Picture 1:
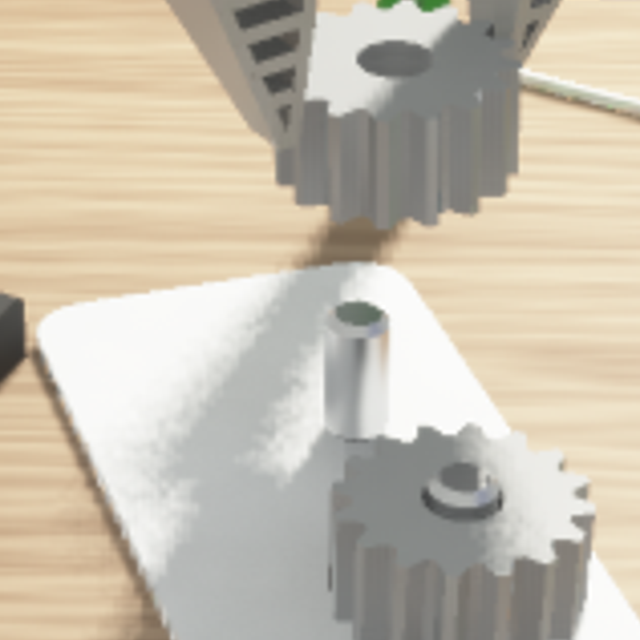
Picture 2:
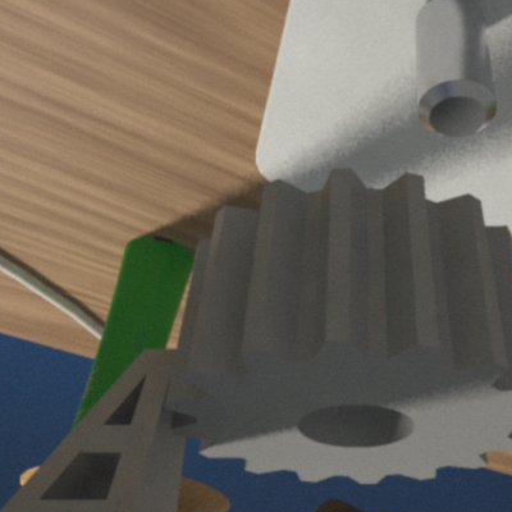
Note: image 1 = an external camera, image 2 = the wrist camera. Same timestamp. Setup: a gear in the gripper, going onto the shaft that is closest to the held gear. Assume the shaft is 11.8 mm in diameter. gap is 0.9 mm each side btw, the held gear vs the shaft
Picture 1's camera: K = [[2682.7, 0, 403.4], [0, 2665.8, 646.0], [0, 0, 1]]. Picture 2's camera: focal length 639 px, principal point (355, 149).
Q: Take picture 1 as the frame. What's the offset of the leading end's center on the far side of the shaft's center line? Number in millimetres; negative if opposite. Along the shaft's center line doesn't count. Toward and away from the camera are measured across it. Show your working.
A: Picture 1: leading end at (395, 165), shaft at (358, 313)
Picture 2: leading end at (356, 271), shaft at (457, 117)
Let g be the gap along the axis, d the offset away from picture 1's camera, and s the offset to the right in picture 1
s ≈ 5.6 mm
In picture 1 it looks 26.2 mm out along the axis: 0.85 g + 0.53 d = 26.2
In picture 2 it looks -15.4 mm across the axis (right is positive): -0.71 d - 0.7 s = -15.4
Solving: g = 20.7 mm, d = 16.2 mm
Final answer: 16.2

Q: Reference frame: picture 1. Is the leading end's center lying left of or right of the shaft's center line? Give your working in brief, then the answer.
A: Leading end at (395, 165), shaft at (358, 313)
Gap along the axis ≈ 20.8 mm
Pushed straight on, it lands at (391, 266)
Its miss has a component of 31.1 px right
Scale that way ≈ 5.6 px/mm
Offset = 31.1 / 5.6 = 5.6 mm
Final answer: Right

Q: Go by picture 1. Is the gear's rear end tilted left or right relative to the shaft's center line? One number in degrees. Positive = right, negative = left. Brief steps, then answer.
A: Leading end at (395, 165)
20 mm back along its center line: (395, 63)
If it were straight, that would be at (399, 61)
The difference has a component of 4.2 px left
At about 5.84 px/mm, that's 4.2 / 5.84 = 0.7 mm
Its rear end leans asin(0.7 / 20) = 2° that way, so its leading end points right
Final answer: -2

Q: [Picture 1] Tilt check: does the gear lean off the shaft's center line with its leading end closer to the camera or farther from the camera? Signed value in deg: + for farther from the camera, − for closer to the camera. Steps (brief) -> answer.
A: If it were straight, the gear would be seen about 61° from end-on
It's seen about 60° from end-on
Its rear end leans 61 - 60 = 1° closer to the camera, so its leading end points farther from the camera
Final answer: 1
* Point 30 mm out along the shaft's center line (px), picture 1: (363, 162)
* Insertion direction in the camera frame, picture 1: [-0.04, 0.78, 0.63]
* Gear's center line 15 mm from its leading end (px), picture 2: (356, 378)
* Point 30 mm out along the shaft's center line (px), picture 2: (473, 298)
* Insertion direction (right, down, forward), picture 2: [0.05, -0.73, 0.68]
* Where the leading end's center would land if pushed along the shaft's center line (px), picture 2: (362, 159)

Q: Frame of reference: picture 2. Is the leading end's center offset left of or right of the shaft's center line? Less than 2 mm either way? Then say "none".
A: Left

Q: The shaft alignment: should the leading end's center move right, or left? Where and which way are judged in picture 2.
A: Right
